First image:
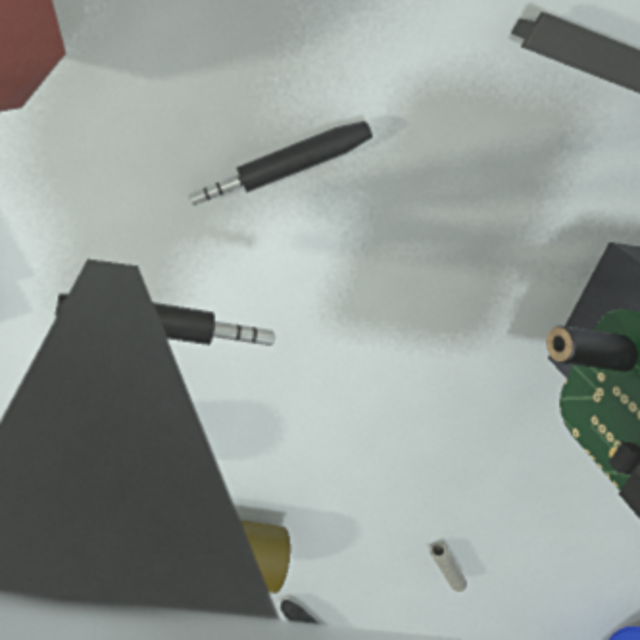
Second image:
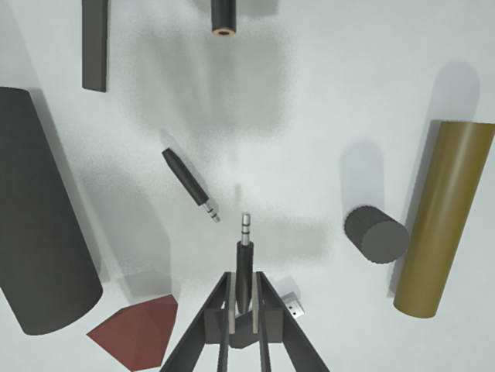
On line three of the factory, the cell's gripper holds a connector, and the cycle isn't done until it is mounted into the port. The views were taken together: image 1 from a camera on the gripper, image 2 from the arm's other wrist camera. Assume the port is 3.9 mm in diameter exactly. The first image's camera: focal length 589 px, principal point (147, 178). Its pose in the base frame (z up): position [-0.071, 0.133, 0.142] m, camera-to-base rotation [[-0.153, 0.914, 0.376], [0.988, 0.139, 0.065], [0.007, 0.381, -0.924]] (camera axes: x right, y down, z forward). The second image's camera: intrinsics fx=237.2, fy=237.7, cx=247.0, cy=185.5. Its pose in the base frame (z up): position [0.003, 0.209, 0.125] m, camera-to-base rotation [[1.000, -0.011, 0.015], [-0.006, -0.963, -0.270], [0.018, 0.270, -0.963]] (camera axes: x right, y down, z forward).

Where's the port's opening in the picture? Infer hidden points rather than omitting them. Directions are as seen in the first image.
(558, 344)
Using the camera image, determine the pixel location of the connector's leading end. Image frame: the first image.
(273, 338)
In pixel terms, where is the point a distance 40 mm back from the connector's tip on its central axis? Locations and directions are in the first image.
(91, 309)
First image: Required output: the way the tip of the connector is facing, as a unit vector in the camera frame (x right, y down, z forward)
[0.98, 0.17, 0.08]
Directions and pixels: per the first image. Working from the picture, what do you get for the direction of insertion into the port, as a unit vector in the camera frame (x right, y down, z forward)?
[0.99, 0.15, 0.07]
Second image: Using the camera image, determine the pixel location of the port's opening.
(223, 33)
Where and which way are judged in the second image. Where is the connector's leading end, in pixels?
(246, 212)
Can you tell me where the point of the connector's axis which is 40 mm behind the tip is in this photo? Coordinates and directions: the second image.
(243, 296)
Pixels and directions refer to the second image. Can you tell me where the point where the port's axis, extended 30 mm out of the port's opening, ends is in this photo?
(225, 126)
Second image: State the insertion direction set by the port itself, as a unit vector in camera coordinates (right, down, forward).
[0.01, -0.96, -0.27]
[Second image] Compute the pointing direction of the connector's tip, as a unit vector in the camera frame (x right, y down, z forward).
[0.03, -0.96, -0.27]
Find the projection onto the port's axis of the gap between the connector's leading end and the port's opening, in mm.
63.5 mm
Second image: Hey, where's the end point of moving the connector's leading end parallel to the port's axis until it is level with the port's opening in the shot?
(248, 32)
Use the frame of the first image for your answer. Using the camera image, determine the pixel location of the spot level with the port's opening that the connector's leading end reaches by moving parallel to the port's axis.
(547, 376)
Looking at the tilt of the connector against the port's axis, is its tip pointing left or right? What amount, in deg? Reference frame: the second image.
Right, 1.3°
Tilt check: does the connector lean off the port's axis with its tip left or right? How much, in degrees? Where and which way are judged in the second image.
Right, 1.3°
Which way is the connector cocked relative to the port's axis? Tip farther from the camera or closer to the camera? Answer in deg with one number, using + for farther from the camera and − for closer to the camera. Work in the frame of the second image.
+0.2
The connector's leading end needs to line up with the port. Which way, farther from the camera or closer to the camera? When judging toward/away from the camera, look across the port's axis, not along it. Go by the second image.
Farther
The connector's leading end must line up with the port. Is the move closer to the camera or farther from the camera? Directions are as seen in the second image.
Farther
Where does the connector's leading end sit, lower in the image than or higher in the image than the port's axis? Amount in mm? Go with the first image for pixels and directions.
Lower, 7.3 mm
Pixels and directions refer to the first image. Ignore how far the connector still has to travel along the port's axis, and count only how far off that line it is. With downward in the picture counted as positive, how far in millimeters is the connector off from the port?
+7.3 mm
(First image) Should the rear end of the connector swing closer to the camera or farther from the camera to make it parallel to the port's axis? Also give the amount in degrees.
Farther, 0.9°
